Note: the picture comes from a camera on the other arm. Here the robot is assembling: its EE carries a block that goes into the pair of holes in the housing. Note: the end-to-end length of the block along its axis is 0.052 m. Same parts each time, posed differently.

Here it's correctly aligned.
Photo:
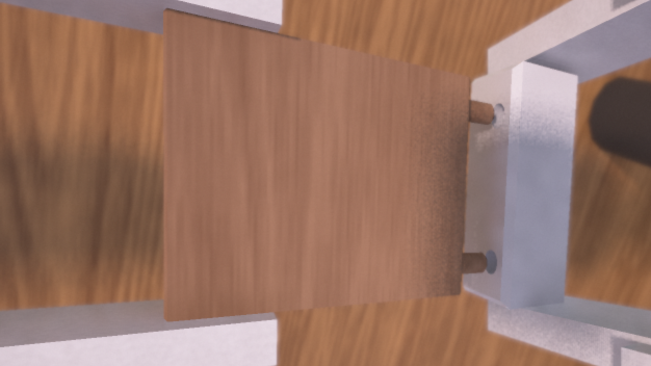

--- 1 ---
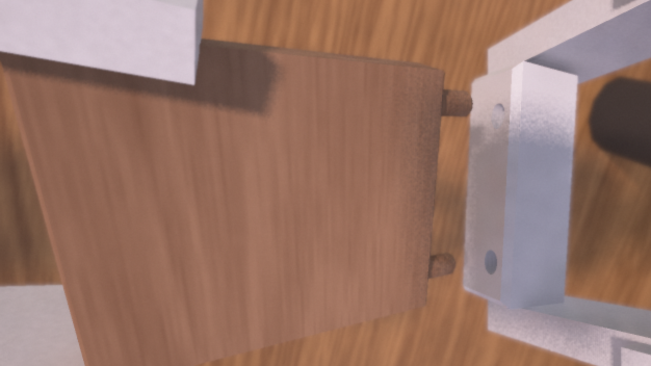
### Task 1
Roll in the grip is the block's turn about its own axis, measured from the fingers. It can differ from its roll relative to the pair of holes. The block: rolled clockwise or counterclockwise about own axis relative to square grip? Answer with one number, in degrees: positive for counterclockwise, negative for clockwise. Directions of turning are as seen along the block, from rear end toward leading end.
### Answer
13
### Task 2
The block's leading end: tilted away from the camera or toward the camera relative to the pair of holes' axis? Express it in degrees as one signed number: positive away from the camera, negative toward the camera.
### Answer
4
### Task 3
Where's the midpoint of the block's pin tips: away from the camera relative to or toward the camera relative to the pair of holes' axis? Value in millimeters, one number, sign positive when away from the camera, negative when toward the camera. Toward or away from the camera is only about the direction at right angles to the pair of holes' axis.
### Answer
-6.6
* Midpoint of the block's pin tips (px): [459, 188]
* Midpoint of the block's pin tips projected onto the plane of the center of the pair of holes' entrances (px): [511, 192]

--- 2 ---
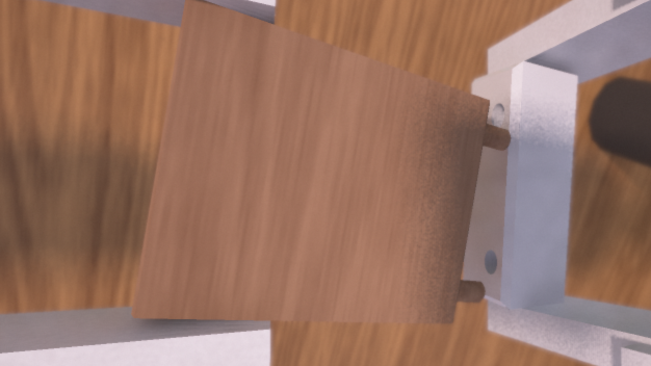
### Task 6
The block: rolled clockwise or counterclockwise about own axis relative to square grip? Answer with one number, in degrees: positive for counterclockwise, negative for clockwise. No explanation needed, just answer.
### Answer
0
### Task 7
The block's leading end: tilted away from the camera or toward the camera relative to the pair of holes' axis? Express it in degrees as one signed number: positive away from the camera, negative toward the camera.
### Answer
-1
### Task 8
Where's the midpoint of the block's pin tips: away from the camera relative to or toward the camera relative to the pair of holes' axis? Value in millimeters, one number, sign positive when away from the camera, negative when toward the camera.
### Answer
-4.4
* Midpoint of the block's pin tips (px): [494, 216]
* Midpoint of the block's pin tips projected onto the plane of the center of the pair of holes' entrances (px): [504, 216]

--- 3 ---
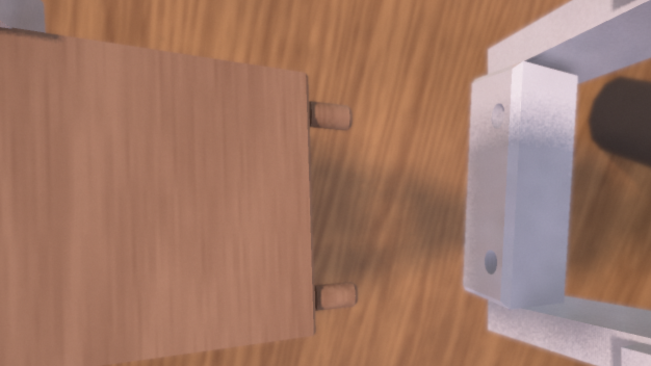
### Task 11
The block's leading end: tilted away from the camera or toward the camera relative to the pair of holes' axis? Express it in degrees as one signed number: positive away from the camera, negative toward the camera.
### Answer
-2
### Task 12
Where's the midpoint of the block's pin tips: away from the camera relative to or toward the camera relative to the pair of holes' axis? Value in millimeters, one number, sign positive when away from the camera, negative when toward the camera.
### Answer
0.4
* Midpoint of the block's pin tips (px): [353, 205]
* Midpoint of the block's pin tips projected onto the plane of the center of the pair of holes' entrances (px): [492, 210]

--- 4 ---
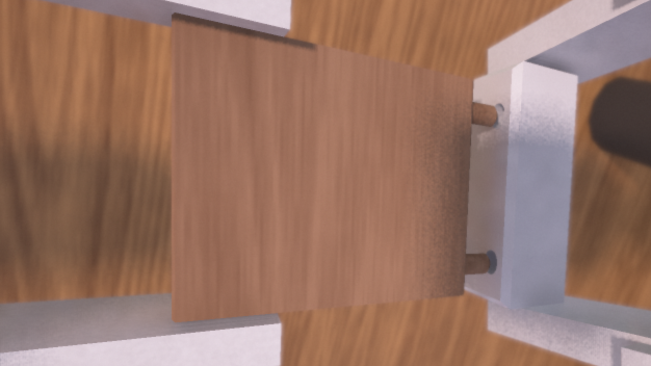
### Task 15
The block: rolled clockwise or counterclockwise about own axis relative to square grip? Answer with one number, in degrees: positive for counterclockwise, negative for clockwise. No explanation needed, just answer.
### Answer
5
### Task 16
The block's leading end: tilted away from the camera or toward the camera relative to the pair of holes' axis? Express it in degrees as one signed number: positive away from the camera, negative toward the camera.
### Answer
0
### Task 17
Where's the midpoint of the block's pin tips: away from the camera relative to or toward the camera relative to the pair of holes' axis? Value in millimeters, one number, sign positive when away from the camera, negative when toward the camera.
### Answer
0.2
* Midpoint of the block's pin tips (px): [490, 190]
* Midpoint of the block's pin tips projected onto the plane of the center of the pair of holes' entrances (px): [493, 191]
